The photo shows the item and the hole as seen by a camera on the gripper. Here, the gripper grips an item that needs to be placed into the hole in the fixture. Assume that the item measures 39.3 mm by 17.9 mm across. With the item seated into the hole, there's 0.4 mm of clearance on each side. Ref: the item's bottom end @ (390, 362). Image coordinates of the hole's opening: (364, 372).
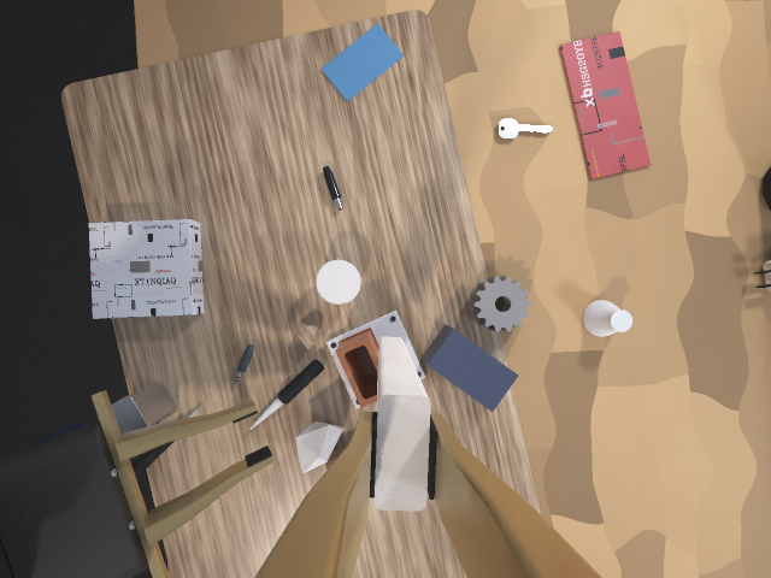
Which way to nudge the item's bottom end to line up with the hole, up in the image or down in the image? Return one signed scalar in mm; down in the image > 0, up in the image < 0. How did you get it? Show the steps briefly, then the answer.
Tip at (390, 362), hole at (364, 372)
Gap along the axis ≈ 12.1 mm
Pushed straight in, it lands at (389, 359)
Its miss has a component of 12.4 px up in the image
Scale that way ≈ 1.27 px/mm
Offset = 12.4 / 1.27 = 9.8 mm
Final answer: 9.8
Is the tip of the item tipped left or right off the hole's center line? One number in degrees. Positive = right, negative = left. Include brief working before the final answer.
Tip at (390, 362)
50 mm back along its center line: (392, 379)
If it were straight, that would be at (392, 379)
The difference has a component of 0.0 px right
At about 1.63 px/mm, that's 0.0 / 1.63 = 0.0 mm
Its tail end leans asin(0.0 / 50) = 0° that way
Final answer: 0
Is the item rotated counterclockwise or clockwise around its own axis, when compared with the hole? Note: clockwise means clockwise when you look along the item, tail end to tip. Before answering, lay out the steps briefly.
Across its tip, its midline runs from (378, 362) to (401, 363)
Matched to the hole, that would run from (379, 367) to (400, 358)
So it's rolled about 26° clockwise
Final answer: Clockwise
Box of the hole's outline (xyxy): [343, 344, 385, 400]
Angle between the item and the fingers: 0 deg
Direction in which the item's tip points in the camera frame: [-0.02, 0.00, 1.00]
